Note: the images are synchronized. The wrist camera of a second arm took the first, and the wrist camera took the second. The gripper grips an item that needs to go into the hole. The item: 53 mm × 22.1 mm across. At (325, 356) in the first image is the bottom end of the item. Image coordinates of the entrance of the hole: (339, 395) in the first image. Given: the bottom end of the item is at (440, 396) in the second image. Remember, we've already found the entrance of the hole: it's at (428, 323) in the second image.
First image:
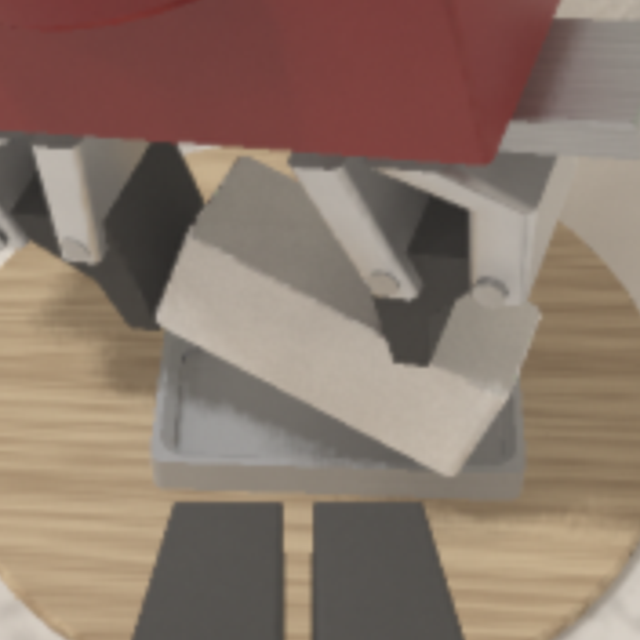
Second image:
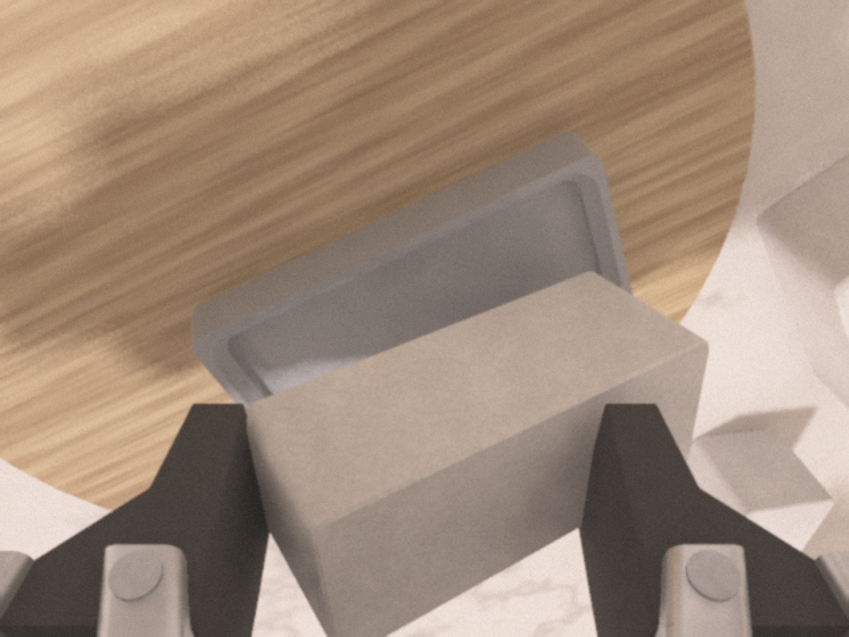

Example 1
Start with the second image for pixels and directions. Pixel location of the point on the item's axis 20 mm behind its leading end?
(531, 488)
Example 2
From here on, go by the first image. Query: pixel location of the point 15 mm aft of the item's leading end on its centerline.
(357, 296)
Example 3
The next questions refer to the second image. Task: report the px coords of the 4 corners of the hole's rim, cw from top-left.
(220, 349), (582, 180), (612, 299), (296, 444)
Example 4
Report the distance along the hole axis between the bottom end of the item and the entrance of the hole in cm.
1.2 cm
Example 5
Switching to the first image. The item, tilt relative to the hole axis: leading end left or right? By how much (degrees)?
Left, 17 degrees
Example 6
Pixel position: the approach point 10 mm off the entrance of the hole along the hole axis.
(340, 356)
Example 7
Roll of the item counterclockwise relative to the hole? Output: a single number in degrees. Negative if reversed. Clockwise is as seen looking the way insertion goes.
-19
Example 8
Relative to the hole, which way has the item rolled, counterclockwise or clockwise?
Clockwise
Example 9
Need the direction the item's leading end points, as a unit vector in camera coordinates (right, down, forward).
[-0.31, 0.63, 0.72]
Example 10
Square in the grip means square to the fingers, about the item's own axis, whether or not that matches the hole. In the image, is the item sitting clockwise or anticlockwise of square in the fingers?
anticlockwise
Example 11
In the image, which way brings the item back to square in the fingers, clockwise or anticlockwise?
clockwise
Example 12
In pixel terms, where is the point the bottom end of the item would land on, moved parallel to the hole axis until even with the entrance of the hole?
(324, 404)
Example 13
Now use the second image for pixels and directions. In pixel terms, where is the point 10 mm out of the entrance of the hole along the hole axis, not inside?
(447, 368)
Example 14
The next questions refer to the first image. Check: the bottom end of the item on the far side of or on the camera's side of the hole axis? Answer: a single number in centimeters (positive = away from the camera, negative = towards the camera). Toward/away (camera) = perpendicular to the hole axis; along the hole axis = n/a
-0.2
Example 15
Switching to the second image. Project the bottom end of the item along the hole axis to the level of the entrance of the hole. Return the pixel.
(417, 338)
